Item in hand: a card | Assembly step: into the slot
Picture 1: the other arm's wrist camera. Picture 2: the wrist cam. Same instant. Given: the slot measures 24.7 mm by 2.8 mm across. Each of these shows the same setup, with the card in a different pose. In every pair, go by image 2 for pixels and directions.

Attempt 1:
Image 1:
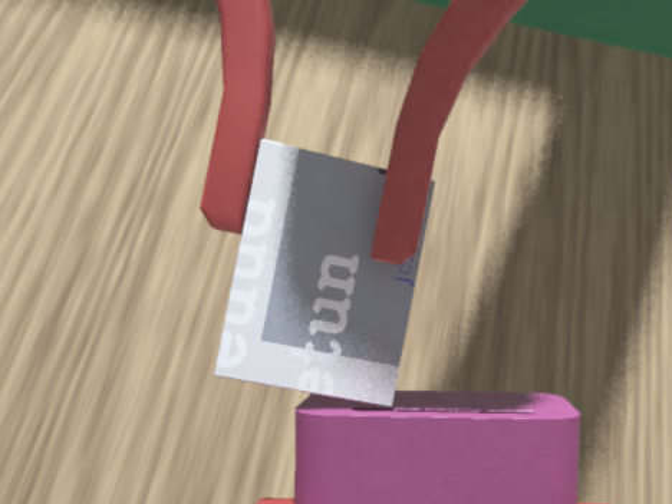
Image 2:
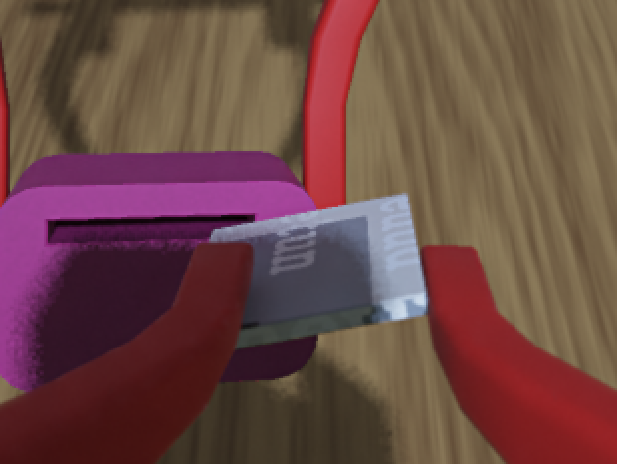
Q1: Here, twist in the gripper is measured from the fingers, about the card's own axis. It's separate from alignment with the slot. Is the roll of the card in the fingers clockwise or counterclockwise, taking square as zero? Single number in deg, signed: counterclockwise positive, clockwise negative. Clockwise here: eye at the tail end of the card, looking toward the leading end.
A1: 12
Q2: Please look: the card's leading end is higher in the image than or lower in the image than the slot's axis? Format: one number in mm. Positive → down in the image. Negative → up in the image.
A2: -0.9
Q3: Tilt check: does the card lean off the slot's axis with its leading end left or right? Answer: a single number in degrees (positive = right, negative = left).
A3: 10
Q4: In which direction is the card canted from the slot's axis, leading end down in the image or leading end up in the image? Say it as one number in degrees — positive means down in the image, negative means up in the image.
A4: -6
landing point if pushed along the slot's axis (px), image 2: [308, 215]
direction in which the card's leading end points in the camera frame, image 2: [-0.02, -0.13, 0.99]

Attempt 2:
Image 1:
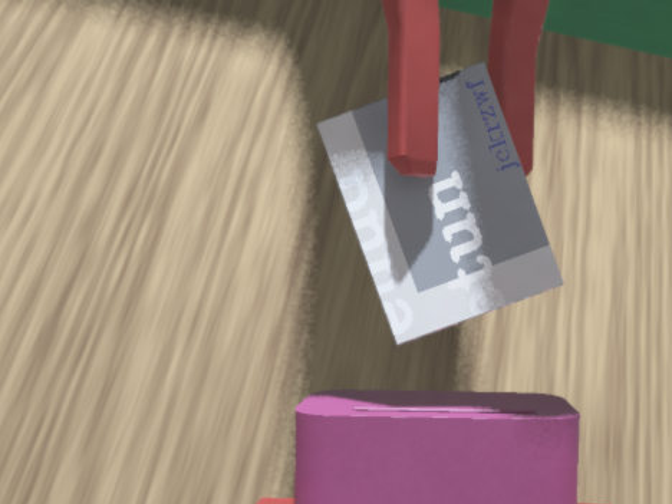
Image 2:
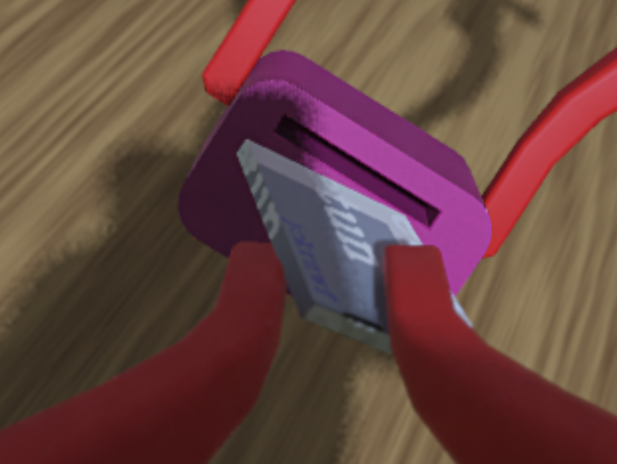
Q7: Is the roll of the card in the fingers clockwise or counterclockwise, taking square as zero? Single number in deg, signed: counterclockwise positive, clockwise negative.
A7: -34
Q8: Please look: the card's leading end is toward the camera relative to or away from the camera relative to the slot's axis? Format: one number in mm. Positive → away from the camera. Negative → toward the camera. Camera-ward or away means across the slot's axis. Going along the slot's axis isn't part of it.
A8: -2.2
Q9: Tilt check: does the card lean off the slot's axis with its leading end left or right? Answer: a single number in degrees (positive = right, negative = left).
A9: -16
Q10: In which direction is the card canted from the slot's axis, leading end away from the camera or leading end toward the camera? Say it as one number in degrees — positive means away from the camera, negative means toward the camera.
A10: -15
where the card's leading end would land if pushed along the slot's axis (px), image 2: [325, 156]
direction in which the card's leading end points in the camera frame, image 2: [-0.29, -0.36, 0.89]

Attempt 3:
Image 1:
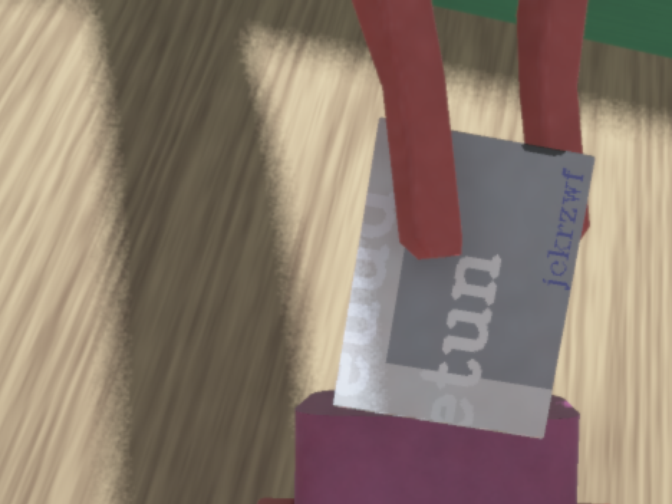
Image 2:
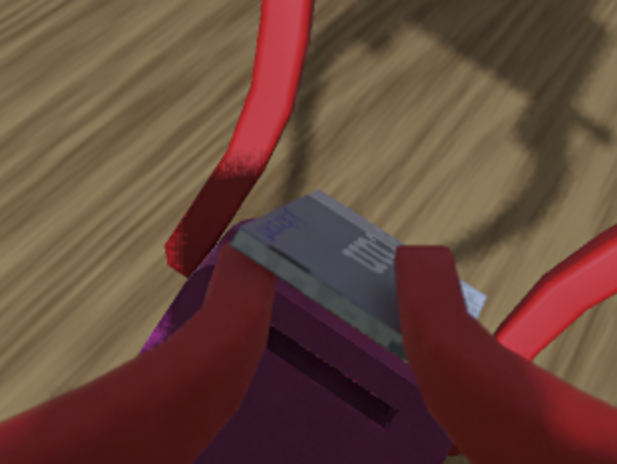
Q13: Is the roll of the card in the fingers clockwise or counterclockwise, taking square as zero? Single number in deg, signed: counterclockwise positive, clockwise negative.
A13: -30
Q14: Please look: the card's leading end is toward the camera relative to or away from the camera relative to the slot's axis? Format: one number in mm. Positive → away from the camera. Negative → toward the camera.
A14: -18.0
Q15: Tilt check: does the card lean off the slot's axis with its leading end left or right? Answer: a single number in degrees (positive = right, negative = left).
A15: 8
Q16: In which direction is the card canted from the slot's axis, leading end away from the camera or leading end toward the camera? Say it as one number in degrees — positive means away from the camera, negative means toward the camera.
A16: 3
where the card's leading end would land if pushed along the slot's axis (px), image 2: [397, 244]
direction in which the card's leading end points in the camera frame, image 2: [0.20, 0.04, 0.98]

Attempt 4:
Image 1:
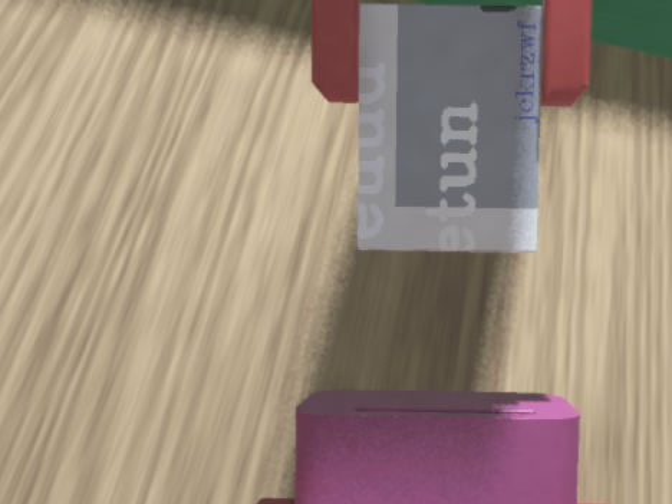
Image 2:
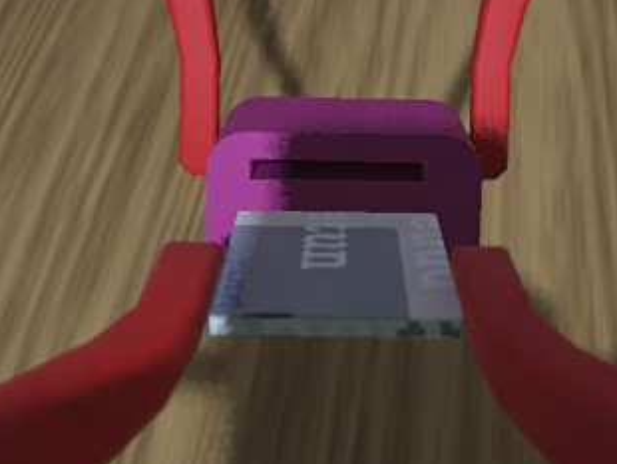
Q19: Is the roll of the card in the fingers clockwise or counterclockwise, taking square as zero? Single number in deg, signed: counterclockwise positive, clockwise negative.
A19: 0
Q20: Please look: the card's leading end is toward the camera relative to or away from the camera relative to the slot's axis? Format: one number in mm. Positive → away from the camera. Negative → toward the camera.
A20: 0.0
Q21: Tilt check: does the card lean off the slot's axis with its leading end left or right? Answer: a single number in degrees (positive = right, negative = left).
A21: 0
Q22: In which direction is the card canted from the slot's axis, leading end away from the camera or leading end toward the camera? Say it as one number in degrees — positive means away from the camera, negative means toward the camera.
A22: 0
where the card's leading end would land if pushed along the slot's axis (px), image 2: [338, 171]
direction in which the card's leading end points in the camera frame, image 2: [-0.02, -0.13, 0.99]
